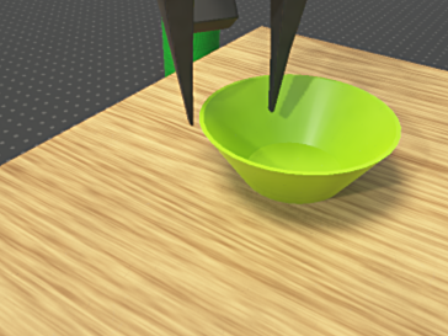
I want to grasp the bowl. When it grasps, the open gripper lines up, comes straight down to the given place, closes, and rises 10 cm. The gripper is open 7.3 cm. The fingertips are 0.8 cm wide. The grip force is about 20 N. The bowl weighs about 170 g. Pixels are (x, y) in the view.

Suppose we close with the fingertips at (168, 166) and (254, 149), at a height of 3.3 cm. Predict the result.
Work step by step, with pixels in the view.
Way in: clear.
The fingers overlap it by 2.4 cm from their tips.
Width at the pads: 2.0 cm
Once gripped, the pads press on it about 20° from head-on.
Weight: about 170 g
Center of mass: (295, 148), 7.4 cm horizontally from the middle of where it's gripped
That's more twist than the pads can resist.
Answer: It swings in the fingers, since they grip too far from its center of mass.
